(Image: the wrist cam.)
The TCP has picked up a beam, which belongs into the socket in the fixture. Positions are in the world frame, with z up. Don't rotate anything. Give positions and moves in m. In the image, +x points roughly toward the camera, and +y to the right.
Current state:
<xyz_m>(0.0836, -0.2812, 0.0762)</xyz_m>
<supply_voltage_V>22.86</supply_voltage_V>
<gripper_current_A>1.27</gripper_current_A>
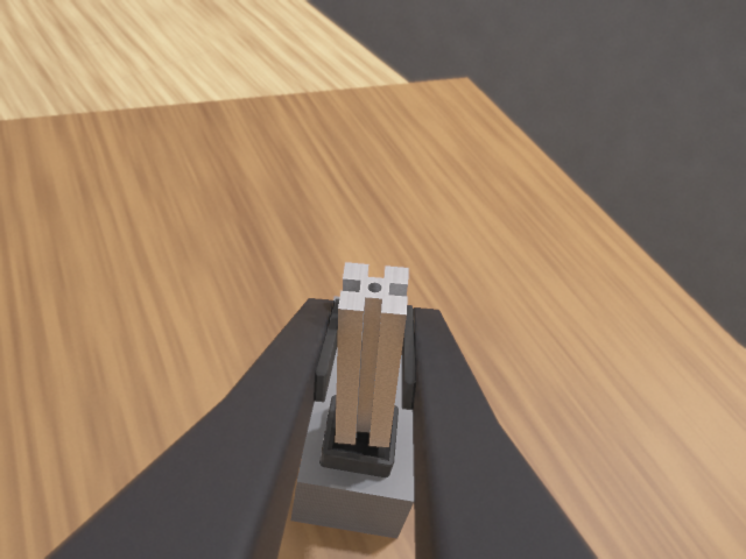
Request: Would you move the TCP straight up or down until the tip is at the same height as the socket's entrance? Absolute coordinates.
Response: (0.0836, -0.2812, 0.0702)
